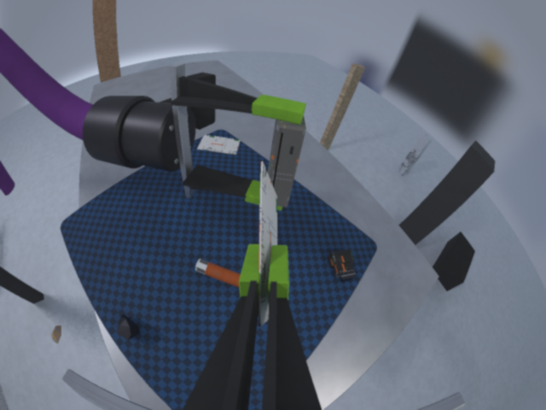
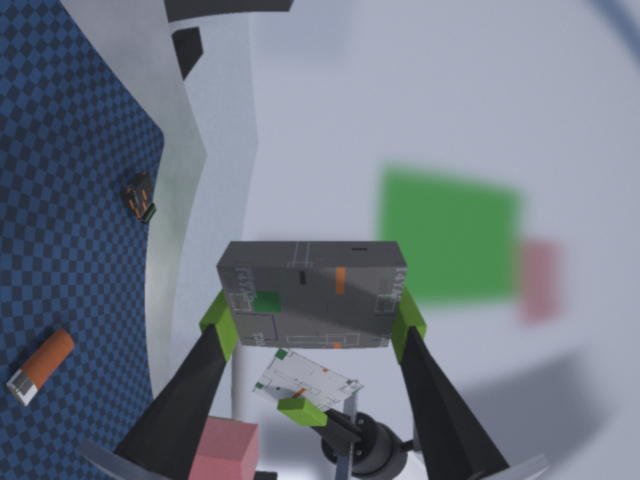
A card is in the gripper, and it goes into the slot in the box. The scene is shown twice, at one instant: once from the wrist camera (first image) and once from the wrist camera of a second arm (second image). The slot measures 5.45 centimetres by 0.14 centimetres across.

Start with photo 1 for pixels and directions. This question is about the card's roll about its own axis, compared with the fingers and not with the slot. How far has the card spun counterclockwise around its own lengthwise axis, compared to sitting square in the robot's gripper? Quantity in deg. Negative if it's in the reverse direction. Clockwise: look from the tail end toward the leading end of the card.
8

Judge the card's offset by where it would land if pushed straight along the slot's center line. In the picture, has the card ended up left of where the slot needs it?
Yes

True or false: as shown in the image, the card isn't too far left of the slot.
False

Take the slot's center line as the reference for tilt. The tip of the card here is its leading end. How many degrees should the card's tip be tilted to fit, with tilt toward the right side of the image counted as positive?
3°

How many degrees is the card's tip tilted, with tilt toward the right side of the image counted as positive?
-3°

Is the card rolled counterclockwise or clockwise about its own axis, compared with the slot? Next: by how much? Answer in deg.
counterclockwise, 16°

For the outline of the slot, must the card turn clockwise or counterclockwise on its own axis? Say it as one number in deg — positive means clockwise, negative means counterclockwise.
16

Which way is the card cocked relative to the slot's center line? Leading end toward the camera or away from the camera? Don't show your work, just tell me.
toward
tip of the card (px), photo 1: (270, 181)
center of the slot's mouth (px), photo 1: (276, 165)
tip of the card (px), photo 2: (323, 367)
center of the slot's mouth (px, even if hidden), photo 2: (324, 344)
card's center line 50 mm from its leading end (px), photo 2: (294, 393)
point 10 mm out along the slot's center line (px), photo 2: (325, 354)
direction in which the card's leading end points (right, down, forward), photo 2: [0.42, -0.73, -0.54]
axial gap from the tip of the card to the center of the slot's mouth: 17.9 mm
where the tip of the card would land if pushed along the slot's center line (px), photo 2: (323, 349)
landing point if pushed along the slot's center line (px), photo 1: (271, 165)

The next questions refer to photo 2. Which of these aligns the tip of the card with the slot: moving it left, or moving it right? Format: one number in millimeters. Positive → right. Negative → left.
0.7

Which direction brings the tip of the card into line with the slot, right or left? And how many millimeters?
right, 0.7 mm

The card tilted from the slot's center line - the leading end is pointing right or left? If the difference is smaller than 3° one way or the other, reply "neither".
right
